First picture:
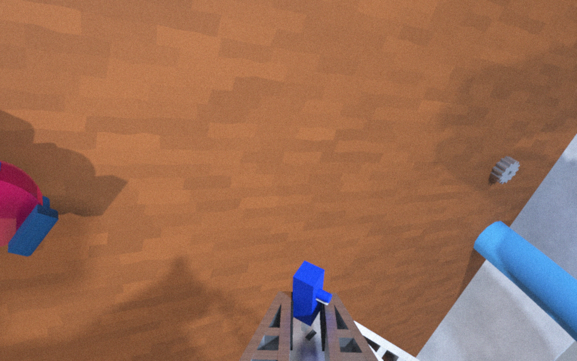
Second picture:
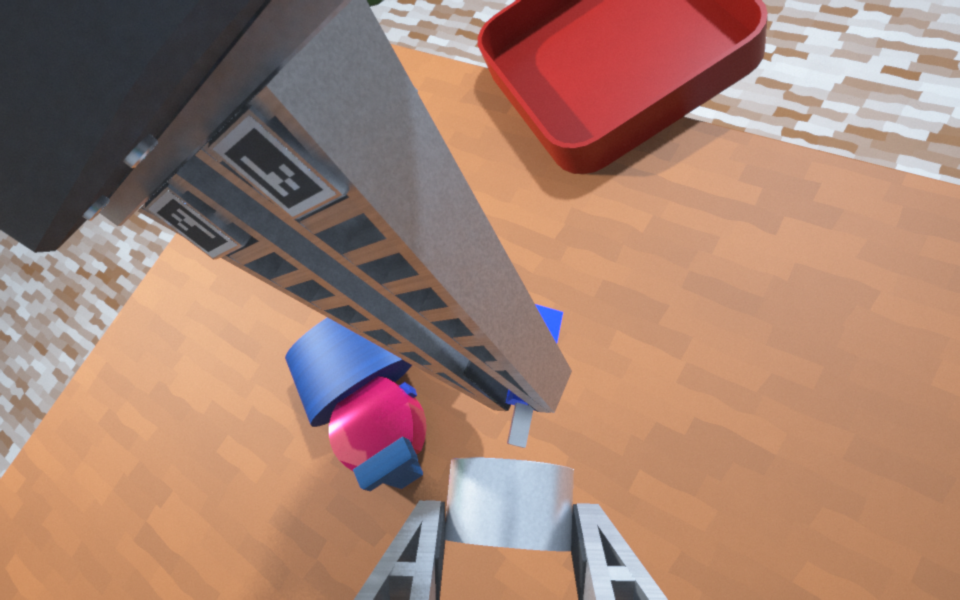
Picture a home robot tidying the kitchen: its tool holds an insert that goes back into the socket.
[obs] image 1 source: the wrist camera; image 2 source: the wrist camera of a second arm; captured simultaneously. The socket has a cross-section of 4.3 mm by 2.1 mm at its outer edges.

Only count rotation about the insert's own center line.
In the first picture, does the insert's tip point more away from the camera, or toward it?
away
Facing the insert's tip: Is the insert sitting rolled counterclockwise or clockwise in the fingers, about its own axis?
counterclockwise
